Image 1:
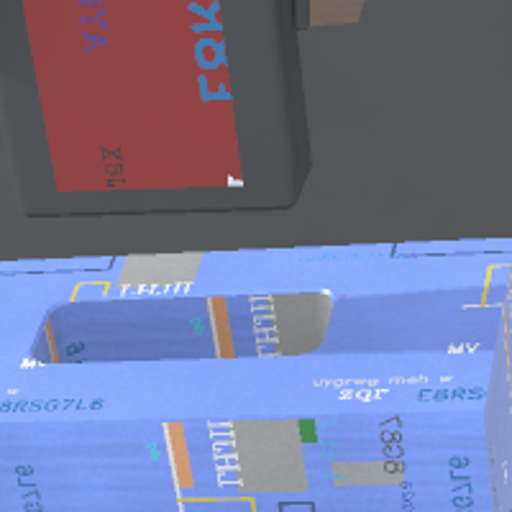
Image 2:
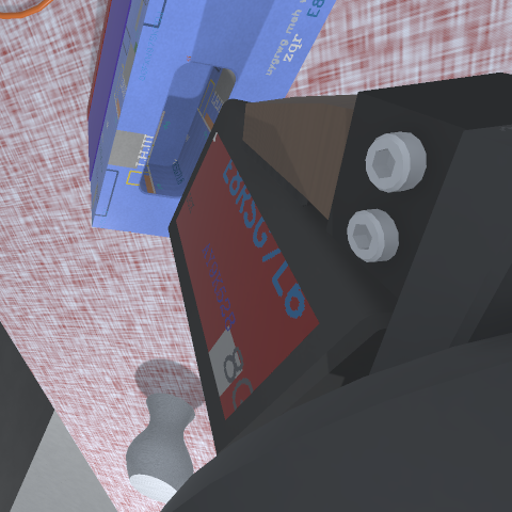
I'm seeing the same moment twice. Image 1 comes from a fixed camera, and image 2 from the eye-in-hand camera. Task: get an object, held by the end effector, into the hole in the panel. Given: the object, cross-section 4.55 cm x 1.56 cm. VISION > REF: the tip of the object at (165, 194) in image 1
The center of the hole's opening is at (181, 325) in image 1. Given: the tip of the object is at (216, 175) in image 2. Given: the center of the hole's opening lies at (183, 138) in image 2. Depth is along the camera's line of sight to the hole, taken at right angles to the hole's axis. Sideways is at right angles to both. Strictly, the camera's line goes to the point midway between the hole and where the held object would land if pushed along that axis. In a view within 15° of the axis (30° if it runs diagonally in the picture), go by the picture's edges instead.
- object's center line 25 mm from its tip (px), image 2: (241, 230)
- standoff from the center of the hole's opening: 26.5 mm
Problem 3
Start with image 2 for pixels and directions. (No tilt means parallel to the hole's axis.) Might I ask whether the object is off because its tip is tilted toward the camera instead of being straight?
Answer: No
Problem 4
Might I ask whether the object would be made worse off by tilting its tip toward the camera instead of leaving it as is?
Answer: No
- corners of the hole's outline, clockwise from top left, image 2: (180, 60), (241, 71), (185, 199), (137, 192)
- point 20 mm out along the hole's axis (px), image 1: (162, 219)
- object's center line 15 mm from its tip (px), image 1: (151, 105)
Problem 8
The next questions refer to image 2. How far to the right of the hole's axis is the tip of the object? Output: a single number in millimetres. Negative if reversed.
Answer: +4.4
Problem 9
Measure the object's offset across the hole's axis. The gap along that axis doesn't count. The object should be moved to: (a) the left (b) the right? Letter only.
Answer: a
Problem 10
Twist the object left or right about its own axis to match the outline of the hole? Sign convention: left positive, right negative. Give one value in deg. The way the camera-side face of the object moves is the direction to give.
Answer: +1.3
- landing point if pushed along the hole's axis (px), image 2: (196, 134)
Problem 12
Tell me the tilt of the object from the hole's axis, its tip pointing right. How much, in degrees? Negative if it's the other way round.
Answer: +1.3
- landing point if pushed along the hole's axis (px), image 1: (191, 337)
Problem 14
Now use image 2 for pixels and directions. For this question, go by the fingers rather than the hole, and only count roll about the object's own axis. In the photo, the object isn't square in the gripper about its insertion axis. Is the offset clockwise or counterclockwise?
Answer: Clockwise
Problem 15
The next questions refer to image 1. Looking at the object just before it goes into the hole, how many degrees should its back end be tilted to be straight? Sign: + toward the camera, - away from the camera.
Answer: +1.9°
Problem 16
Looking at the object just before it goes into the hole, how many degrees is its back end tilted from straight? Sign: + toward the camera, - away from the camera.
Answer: -1.9°
